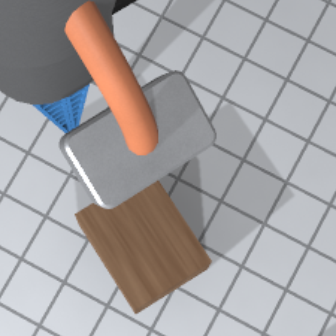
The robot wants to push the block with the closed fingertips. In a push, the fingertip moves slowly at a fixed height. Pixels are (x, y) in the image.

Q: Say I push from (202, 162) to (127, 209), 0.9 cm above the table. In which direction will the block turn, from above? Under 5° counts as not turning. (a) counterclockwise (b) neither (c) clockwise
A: a

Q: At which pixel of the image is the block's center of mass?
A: (142, 242)
